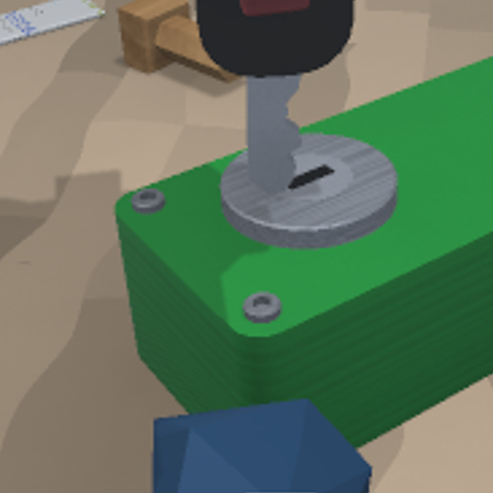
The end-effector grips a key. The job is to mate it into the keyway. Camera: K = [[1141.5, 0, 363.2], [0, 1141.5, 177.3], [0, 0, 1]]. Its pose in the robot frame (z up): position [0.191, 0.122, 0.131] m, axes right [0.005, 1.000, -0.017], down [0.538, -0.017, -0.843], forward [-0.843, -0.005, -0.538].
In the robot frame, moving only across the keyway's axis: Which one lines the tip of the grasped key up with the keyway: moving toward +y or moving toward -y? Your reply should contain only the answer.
+y
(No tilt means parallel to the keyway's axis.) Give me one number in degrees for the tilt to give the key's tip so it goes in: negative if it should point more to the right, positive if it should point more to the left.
-3°
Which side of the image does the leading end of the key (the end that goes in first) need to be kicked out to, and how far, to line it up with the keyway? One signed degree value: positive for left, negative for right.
-3°
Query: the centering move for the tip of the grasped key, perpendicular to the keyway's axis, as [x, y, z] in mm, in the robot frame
[-3.7, 5.3, 0.0]
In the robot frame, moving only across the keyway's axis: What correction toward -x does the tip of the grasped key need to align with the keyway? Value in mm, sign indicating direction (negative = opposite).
+3.7
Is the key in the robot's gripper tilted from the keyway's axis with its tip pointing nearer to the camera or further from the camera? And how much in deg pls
further, 6°
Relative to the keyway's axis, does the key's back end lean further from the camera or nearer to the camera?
nearer
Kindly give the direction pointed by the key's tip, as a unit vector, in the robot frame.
[-0.10, -0.07, -0.99]
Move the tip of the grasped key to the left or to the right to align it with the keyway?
right
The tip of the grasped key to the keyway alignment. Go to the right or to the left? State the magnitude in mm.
right, 5.6 mm
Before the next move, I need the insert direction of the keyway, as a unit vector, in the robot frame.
[0.00, 0.00, -1.00]
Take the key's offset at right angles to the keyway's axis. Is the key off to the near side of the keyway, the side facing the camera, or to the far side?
near
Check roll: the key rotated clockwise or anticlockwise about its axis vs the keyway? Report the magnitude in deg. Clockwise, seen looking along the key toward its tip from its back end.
clockwise, 25°
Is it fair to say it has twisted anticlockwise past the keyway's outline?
No
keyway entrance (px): [308, 177]
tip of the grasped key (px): [274, 188]
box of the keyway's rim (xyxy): [280, 164, 336, 190]
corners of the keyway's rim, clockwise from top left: [280, 182], [325, 164], [336, 172], [291, 190]
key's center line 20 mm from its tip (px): [275, 84]
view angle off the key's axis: 51°
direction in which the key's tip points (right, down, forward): [-0.05, 0.79, 0.62]
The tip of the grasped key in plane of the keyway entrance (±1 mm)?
yes
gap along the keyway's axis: 0.4 mm
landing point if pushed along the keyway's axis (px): [275, 190]
